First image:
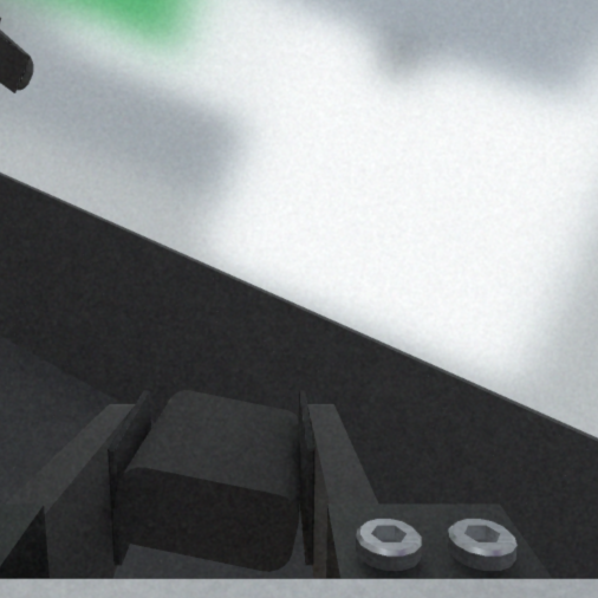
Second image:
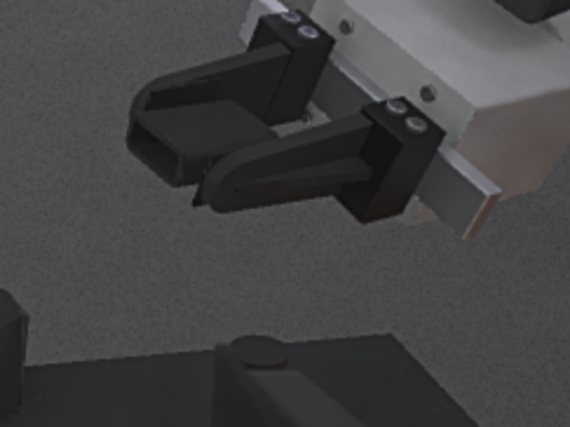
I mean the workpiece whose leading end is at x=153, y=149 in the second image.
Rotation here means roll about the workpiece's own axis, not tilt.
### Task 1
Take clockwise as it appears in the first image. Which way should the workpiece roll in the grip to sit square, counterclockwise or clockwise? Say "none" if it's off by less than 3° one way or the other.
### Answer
Counterclockwise
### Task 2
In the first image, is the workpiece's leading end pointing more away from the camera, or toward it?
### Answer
Away
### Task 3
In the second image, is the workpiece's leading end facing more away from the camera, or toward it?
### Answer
Toward
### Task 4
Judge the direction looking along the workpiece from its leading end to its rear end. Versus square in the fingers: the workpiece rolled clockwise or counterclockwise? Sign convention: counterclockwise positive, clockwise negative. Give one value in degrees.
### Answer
11
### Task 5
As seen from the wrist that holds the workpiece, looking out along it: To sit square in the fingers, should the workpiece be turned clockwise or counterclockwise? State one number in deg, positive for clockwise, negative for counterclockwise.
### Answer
-11
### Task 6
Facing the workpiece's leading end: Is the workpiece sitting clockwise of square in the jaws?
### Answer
No
